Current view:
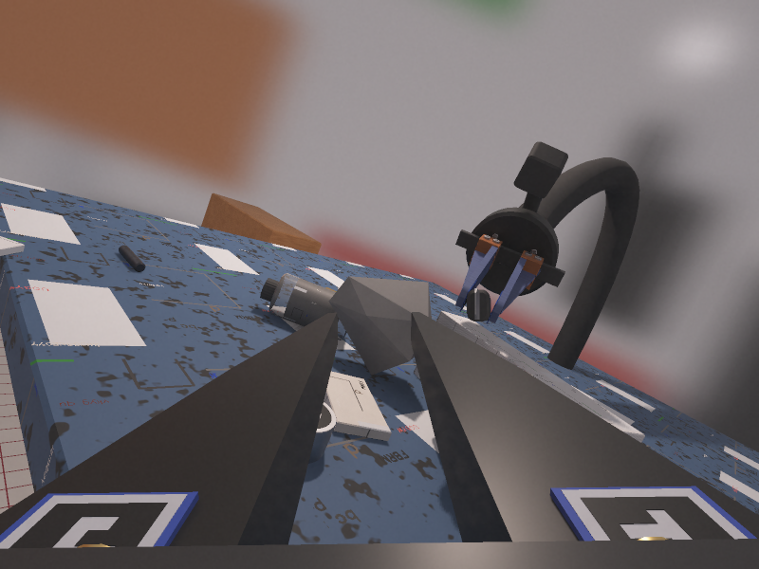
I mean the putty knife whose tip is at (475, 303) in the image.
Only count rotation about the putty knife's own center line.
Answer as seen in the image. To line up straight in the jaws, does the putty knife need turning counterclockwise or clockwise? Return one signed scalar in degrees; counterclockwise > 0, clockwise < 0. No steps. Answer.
-25
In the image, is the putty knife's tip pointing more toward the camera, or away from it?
toward
